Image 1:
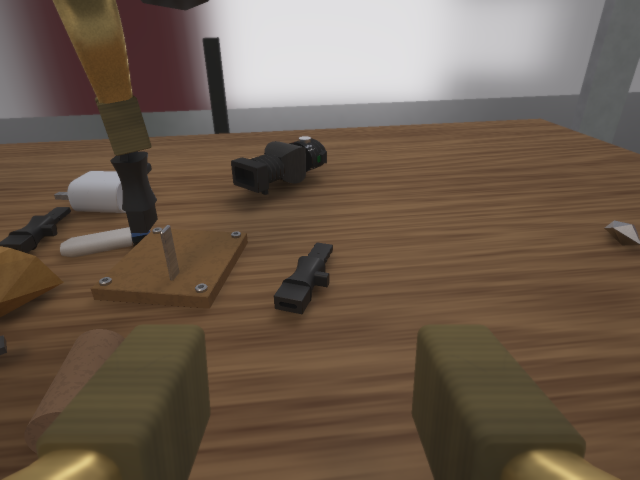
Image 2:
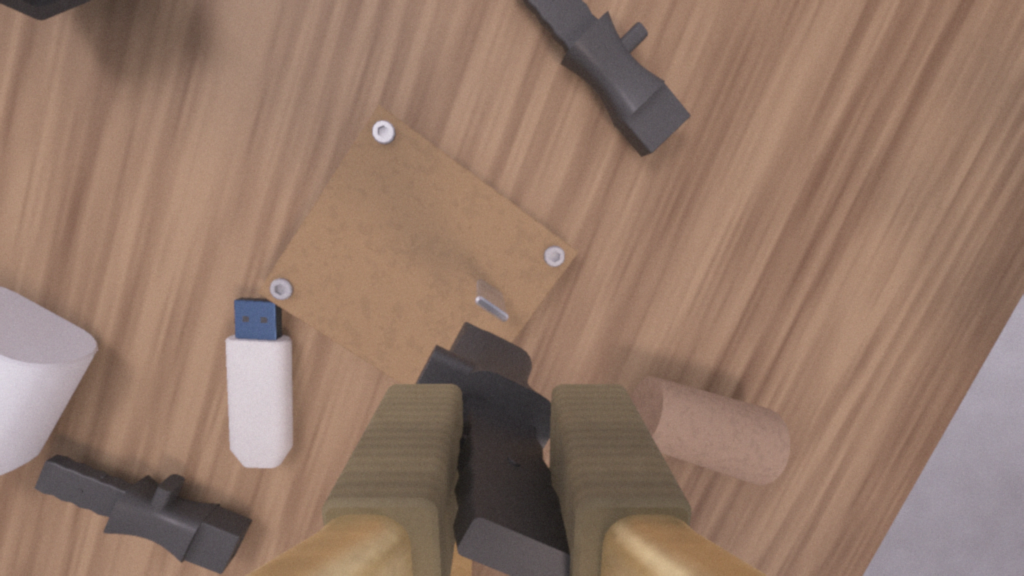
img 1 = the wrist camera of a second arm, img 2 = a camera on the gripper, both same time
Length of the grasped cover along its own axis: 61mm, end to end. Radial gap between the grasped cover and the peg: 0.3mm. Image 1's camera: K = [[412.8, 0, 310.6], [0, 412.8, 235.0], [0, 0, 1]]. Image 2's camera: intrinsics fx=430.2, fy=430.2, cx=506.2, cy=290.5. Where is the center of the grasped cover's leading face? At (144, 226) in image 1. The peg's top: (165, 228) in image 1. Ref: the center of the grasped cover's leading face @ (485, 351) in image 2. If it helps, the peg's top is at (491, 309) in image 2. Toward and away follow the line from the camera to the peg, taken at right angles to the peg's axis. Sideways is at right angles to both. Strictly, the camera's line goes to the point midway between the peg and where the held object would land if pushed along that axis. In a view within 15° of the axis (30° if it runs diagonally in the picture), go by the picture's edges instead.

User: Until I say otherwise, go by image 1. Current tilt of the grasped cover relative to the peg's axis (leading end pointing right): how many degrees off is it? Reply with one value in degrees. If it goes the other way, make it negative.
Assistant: -1
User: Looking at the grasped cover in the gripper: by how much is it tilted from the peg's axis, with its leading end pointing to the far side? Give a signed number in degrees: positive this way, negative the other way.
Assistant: 2
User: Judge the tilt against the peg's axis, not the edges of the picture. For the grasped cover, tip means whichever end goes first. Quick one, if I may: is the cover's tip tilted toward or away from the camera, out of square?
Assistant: Away
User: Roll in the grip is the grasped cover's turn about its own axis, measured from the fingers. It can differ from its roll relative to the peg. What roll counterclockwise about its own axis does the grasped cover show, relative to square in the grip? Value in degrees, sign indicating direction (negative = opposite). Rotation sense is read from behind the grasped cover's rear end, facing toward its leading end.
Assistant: -29
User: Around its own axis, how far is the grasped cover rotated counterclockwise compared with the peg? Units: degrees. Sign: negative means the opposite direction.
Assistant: 7
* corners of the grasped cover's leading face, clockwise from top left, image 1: (142, 218), (158, 219), (147, 233), (130, 233)
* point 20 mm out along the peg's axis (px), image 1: (157, 192)
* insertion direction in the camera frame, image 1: [0.02, 0.88, 0.47]
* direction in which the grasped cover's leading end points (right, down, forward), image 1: [-0.01, 0.87, 0.50]
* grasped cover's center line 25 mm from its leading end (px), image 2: (492, 394)
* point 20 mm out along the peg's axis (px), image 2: (494, 332)
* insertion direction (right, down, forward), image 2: [-0.06, -0.17, 0.98]
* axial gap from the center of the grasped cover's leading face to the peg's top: 0.0030 m
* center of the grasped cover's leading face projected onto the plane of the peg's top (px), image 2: (485, 347)
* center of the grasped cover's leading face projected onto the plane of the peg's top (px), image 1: (146, 231)
